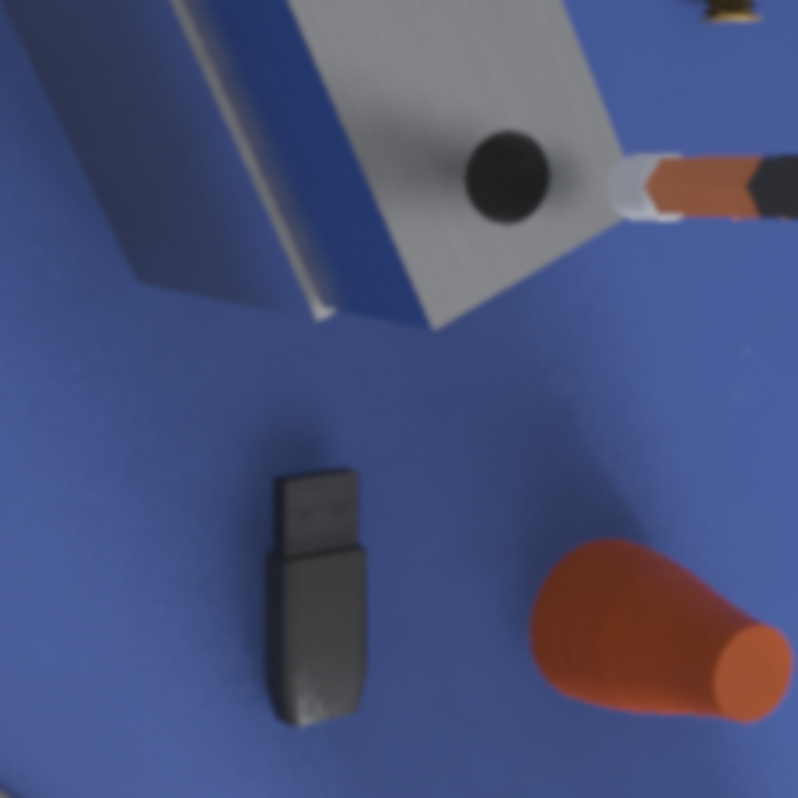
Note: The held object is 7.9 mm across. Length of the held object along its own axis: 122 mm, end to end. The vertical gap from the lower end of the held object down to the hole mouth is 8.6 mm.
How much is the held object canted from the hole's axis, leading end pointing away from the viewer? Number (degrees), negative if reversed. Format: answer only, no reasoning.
10
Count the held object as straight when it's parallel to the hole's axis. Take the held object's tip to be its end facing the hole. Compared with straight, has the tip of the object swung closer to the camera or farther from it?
farther
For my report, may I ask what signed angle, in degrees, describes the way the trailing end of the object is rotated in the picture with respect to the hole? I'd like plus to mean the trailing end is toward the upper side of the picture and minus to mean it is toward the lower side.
+2°
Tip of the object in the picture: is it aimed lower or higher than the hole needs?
lower
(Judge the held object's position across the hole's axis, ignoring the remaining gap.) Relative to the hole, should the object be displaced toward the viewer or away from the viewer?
Toward the viewer
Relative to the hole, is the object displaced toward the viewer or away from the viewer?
Away from the viewer
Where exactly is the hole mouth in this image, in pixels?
(508, 177)
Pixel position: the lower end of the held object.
(633, 186)
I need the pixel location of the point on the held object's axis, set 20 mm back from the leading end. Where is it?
(702, 187)
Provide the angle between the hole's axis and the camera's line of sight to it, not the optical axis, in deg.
29 degrees
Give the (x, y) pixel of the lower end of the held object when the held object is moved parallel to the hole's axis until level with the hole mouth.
(596, 183)
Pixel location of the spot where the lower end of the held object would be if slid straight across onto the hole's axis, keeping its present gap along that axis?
(544, 180)
